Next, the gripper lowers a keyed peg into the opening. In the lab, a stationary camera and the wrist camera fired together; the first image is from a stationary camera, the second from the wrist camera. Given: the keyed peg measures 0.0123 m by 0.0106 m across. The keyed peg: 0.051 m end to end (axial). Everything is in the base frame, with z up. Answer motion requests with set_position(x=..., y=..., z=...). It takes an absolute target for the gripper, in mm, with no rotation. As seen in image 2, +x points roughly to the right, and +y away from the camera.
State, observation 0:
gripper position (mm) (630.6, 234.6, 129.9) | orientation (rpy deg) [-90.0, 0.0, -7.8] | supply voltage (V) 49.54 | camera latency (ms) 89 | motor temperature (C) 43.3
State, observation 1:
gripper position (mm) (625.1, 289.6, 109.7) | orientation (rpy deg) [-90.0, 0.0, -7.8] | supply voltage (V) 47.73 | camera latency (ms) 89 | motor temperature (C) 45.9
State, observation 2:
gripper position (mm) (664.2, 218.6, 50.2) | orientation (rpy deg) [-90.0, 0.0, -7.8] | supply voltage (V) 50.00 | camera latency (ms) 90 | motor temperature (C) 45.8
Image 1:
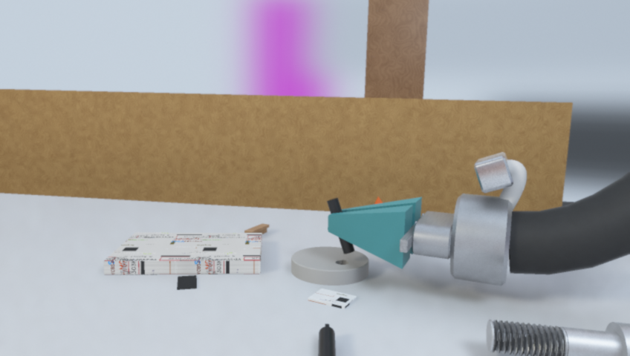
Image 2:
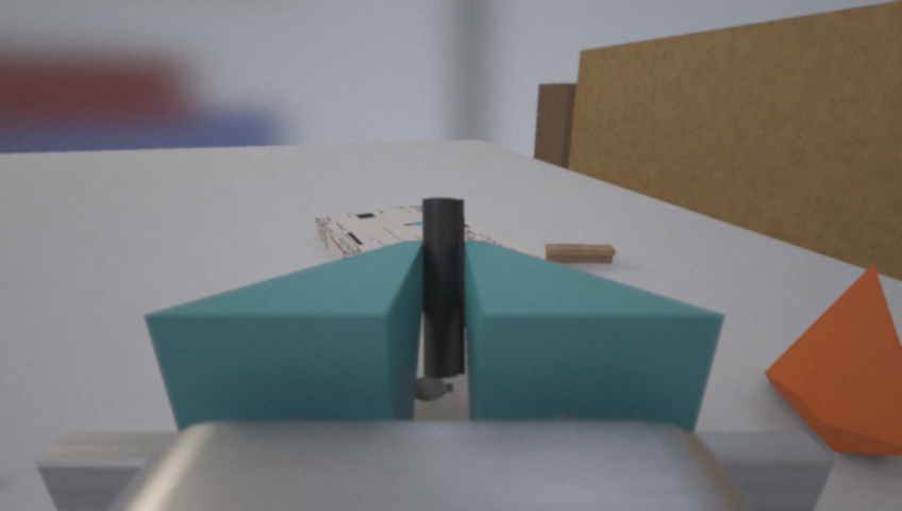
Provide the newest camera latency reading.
90 ms
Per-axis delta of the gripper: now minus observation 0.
(33.6, -16.0, -79.7)
